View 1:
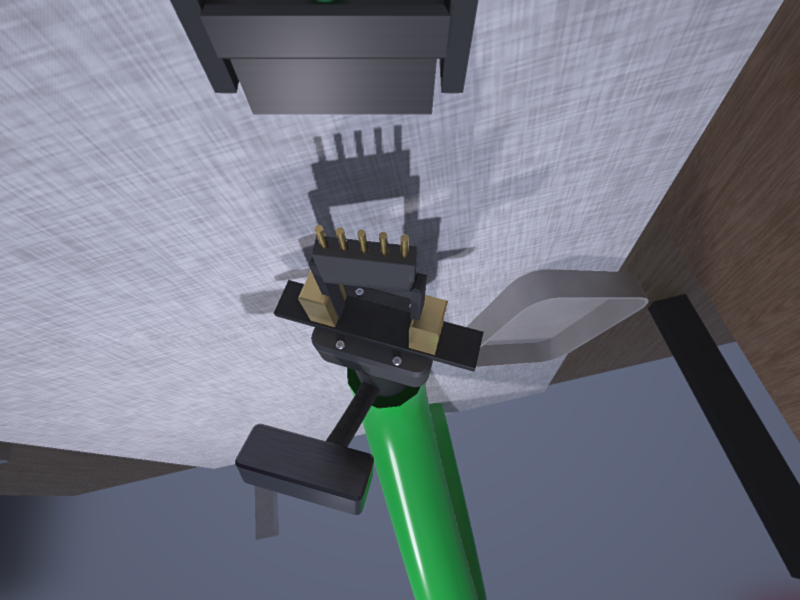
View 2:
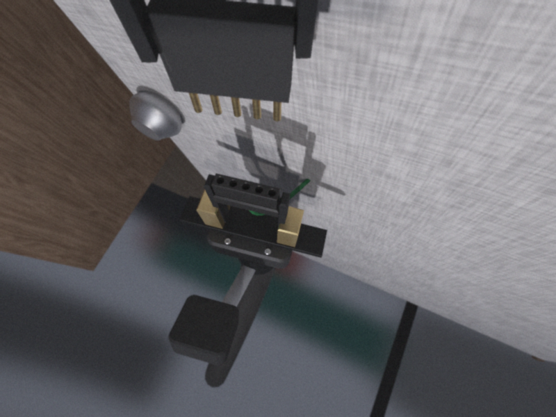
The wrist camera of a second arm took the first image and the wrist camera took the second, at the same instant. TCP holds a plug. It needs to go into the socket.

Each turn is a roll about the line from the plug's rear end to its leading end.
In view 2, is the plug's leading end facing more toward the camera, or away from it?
Away

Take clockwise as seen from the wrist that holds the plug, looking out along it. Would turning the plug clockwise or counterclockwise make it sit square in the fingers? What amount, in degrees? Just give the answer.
Counterclockwise, 9°

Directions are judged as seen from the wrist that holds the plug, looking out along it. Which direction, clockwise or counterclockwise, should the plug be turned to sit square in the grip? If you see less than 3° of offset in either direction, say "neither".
Counterclockwise
